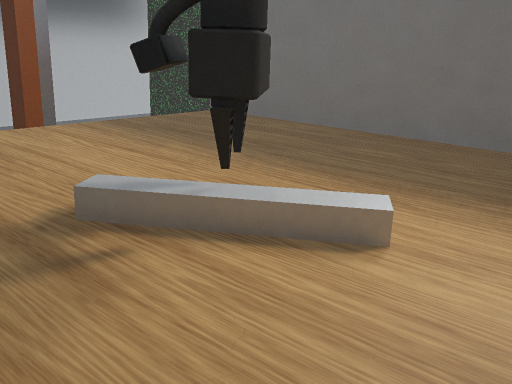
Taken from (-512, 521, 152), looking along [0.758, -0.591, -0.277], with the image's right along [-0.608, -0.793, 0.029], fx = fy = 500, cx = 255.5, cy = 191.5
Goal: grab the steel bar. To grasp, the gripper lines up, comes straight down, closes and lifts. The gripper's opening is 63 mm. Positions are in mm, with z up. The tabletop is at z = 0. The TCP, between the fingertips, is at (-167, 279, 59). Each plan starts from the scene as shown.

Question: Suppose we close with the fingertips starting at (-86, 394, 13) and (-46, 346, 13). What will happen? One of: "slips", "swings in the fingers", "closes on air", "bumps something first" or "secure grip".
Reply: swings in the fingers

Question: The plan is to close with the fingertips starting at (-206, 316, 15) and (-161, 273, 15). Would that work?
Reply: No
